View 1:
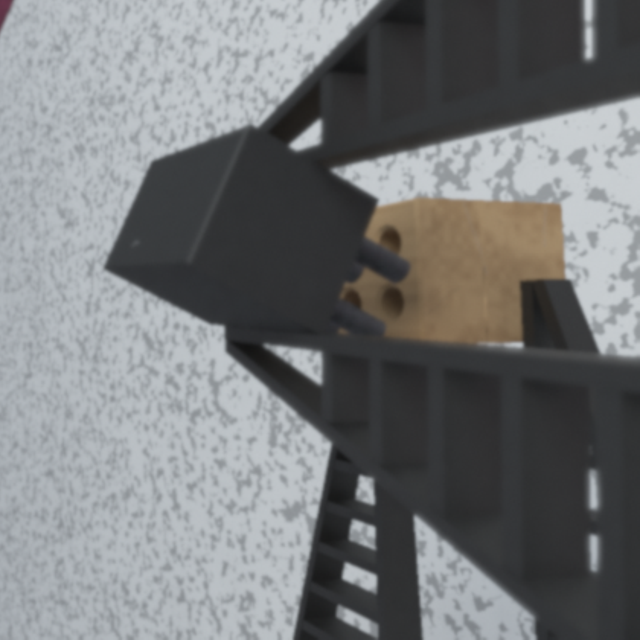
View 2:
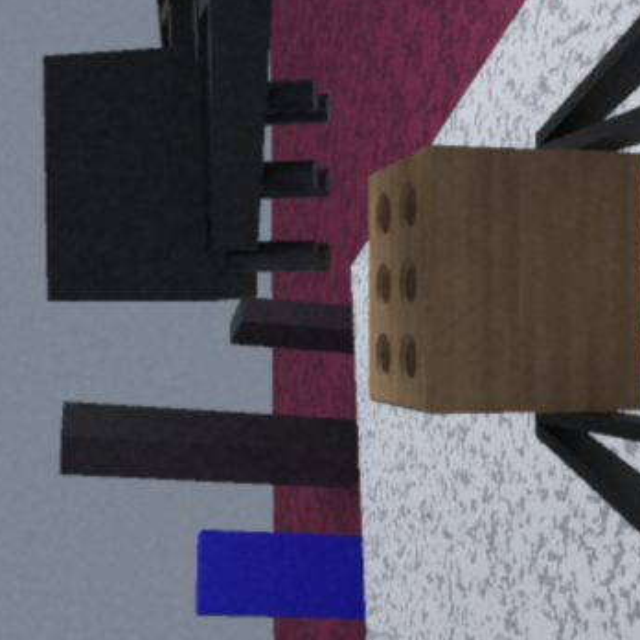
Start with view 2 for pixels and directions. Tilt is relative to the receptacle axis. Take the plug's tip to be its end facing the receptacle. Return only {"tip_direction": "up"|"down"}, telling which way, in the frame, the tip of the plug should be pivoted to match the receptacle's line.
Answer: {"tip_direction": "down"}
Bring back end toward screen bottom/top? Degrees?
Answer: Toward screen top, 2°
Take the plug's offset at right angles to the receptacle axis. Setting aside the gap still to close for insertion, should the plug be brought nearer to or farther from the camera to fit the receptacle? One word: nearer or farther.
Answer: farther
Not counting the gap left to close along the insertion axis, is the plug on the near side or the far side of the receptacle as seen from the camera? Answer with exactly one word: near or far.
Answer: near
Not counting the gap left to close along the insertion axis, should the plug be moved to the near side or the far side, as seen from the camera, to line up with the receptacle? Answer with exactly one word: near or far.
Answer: far
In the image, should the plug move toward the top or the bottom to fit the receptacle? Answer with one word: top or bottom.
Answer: bottom
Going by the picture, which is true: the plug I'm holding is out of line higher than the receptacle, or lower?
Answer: higher
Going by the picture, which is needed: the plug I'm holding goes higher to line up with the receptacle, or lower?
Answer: lower
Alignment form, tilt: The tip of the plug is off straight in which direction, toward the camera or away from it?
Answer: The tip is off straight by 25° toward the camera.
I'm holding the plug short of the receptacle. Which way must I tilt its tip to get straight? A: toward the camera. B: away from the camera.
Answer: B
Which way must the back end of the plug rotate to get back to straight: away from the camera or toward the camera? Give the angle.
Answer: Toward the camera, 25°
